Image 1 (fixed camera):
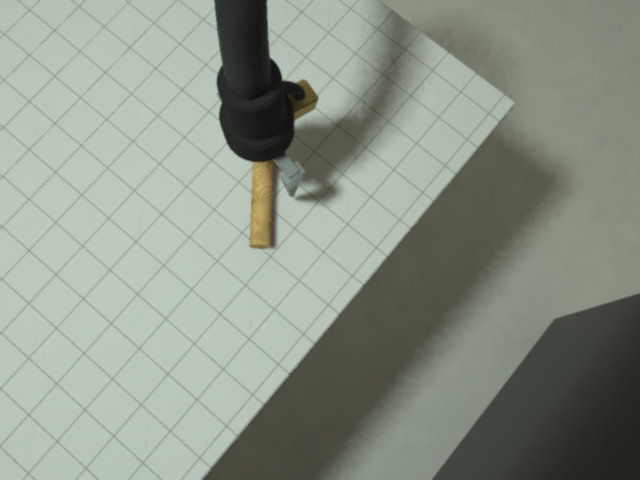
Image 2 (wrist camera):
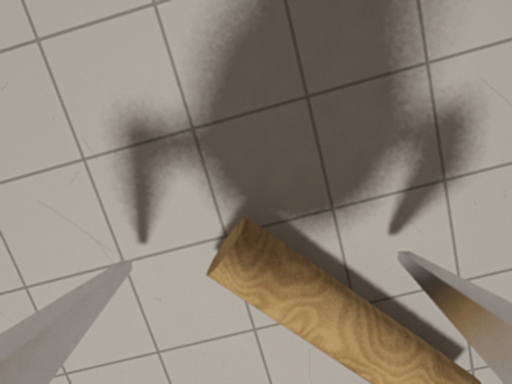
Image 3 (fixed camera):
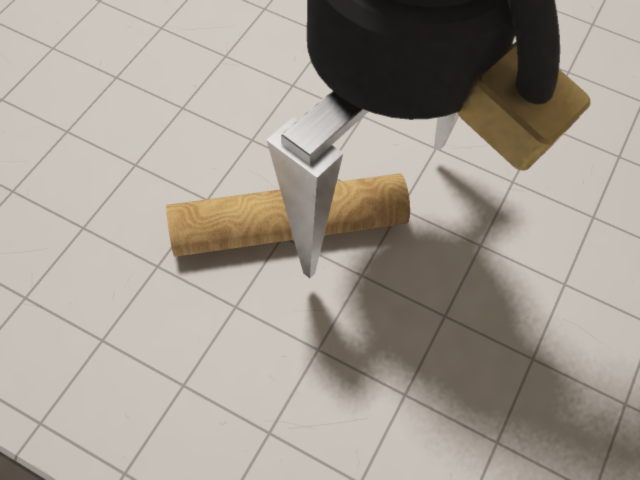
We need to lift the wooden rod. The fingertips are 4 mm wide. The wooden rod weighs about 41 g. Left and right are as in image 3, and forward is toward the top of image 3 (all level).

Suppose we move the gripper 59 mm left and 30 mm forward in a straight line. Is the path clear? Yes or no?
No
